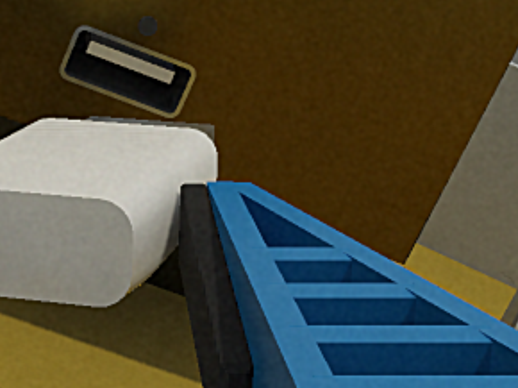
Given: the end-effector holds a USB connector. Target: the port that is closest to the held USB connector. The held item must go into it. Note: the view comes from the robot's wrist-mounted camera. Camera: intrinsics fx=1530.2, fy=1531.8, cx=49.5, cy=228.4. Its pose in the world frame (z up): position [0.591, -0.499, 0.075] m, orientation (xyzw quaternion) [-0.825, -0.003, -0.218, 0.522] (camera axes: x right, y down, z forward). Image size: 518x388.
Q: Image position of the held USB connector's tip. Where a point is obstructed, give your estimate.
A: [150, 143]

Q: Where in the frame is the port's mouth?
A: [127, 72]

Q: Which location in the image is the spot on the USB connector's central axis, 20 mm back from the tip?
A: [95, 185]

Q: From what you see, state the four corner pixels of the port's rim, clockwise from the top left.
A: [80, 28], [193, 71], [173, 115], [62, 73]

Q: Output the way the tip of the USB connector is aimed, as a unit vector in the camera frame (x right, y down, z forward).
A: [0.29, -0.22, 0.93]

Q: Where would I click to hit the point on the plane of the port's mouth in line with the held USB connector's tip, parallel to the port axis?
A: [139, 79]

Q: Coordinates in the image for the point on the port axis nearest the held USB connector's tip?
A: [138, 135]

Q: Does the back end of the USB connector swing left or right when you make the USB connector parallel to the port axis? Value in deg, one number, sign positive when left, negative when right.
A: -15

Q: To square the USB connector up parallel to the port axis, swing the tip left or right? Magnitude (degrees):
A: 15° left

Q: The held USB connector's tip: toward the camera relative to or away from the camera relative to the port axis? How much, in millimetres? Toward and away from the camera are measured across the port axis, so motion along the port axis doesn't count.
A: 1 mm away

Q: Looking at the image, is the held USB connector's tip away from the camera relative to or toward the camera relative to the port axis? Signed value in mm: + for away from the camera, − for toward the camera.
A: 1

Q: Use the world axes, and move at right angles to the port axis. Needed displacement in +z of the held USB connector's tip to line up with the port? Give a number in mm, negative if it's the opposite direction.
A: 0

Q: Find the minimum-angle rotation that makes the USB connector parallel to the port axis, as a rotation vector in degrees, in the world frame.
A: [2, -1, 19]

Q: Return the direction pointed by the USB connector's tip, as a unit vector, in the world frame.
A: [0.54, 0.84, -0.04]

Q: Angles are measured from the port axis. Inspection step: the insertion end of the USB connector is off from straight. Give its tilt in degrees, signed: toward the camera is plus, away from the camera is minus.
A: -12°

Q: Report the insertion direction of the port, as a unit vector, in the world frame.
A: [0.24, 0.97, 0.00]

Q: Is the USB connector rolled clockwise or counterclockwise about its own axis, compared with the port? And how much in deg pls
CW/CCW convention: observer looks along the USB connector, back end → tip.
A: 21° counterclockwise

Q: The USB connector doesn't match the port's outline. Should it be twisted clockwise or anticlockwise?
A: clockwise
